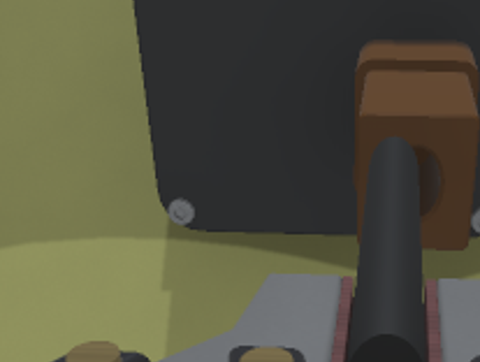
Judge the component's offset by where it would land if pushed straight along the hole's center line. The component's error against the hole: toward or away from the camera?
Toward

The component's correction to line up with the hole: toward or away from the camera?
Away

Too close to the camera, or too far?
Too close.

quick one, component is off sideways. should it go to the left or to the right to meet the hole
to the right
